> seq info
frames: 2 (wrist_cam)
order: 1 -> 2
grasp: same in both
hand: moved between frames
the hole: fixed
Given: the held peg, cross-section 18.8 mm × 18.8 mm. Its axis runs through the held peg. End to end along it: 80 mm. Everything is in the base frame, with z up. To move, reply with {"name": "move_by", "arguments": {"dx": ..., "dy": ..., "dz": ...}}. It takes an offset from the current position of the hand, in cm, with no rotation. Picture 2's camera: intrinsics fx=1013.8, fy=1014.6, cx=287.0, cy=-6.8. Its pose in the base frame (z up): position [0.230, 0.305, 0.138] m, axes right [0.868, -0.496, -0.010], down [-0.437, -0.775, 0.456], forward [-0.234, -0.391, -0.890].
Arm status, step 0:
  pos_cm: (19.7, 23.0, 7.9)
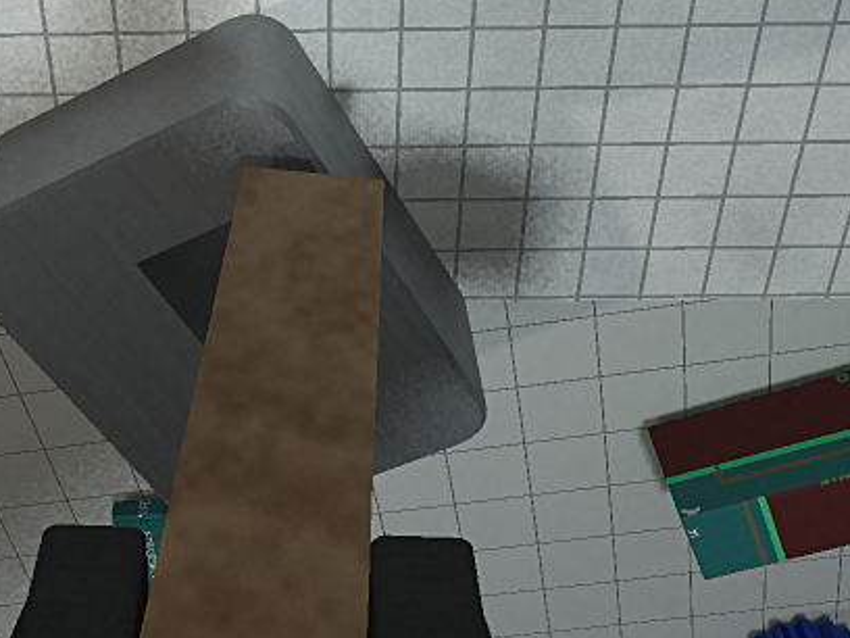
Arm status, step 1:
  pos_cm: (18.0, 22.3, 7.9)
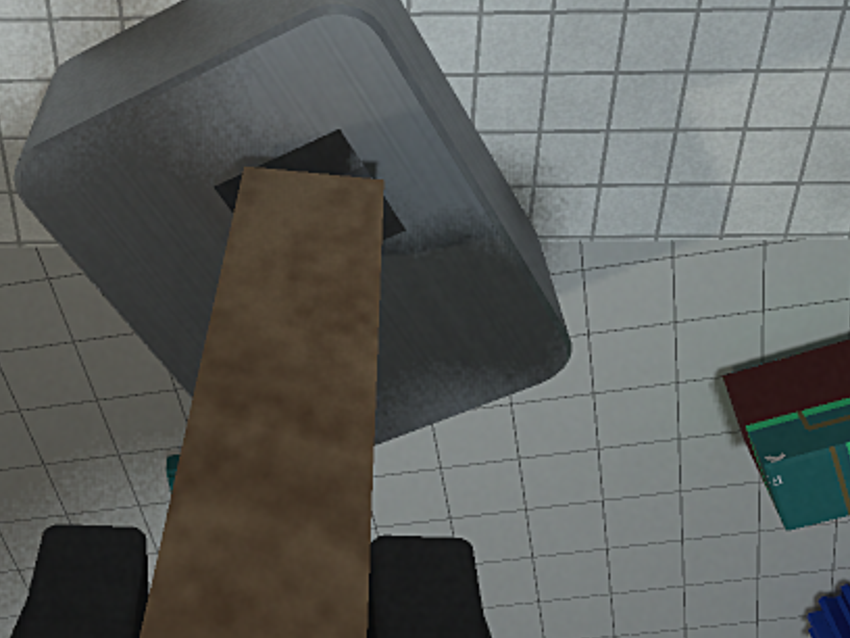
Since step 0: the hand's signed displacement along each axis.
(-1.7, -0.7, 0.0)
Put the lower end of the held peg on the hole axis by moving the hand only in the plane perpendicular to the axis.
{"name": "move_by", "arguments": {"dx": 0.0, "dy": 0.0, "dz": 0.0}}
